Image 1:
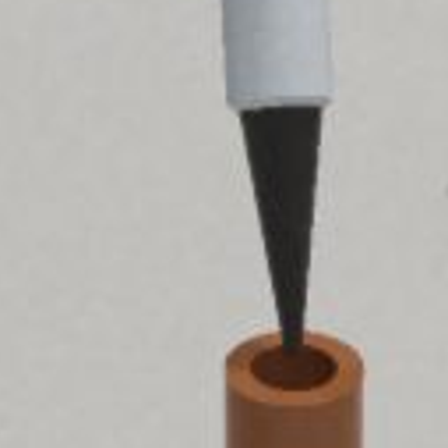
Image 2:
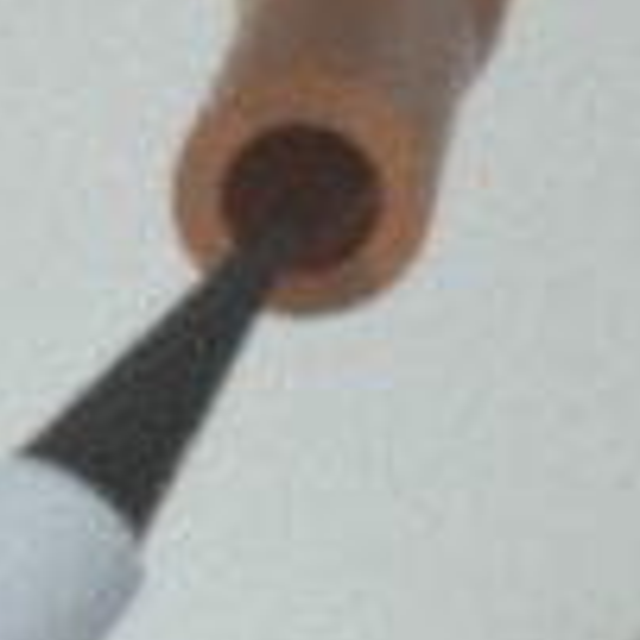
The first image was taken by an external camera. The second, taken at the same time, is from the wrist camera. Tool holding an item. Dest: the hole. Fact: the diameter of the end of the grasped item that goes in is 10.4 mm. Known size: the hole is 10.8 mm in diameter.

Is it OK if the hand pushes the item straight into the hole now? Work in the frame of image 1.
Not yet. Swing the item's back end 3° right and 32° to the near side, pivoting on its tip. Then guide it straight in.
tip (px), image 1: (293, 356)
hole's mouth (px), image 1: (293, 367)
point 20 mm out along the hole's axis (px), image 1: (294, 223)
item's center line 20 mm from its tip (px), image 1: (284, 191)
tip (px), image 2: (298, 207)
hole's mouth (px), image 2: (300, 199)
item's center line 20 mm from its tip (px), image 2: (142, 414)
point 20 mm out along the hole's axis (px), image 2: (258, 319)
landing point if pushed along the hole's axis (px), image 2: (302, 199)
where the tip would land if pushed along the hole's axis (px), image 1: (293, 367)
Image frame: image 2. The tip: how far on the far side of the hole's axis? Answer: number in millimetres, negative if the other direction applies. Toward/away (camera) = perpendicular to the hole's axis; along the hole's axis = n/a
-0.1
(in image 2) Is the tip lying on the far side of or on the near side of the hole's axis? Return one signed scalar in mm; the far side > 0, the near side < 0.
-0.1
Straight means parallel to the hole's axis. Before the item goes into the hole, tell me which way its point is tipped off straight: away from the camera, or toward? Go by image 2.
Toward
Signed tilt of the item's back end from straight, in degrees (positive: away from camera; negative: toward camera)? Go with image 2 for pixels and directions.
+29°
